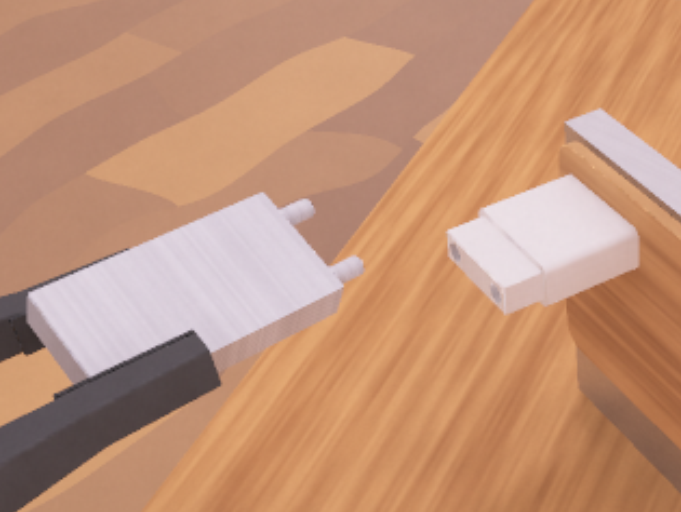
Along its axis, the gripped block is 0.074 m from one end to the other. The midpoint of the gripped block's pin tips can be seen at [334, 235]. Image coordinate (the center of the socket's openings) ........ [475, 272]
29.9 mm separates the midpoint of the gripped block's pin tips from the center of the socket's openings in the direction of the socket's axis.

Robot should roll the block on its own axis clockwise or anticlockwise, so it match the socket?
anticlockwise
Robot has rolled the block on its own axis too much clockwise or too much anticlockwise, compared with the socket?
clockwise
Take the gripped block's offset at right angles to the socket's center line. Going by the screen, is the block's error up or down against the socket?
The error is up on the screen.
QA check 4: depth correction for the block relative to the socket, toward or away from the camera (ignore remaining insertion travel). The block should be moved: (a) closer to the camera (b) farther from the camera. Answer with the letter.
a
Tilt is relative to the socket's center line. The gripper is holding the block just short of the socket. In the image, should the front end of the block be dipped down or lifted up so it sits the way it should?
down
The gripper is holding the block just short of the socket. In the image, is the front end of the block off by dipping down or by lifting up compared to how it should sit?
up
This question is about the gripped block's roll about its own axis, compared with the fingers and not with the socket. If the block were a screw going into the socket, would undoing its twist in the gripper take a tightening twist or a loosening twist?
It would take a loosening twist of 28 degrees.
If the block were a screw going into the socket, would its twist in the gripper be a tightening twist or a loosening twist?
It would be a tightening twist of 28 degrees.
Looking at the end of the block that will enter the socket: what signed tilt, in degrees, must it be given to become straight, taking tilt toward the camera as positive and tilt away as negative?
13°
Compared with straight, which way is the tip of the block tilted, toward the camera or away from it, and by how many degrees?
Away from the camera, 13°
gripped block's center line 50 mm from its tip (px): [161, 316]
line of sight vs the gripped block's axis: 61 degrees
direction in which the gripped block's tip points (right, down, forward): [0.72, -0.37, 0.59]
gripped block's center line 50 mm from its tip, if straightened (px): [143, 308]
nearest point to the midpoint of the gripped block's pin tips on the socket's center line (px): [370, 315]
